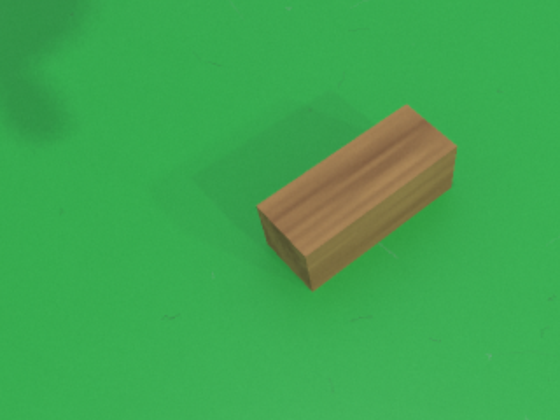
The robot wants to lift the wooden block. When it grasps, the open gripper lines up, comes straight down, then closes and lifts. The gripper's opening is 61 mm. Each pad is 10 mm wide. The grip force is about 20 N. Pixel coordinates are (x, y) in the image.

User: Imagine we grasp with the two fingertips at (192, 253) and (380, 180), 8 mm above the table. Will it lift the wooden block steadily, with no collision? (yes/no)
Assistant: no
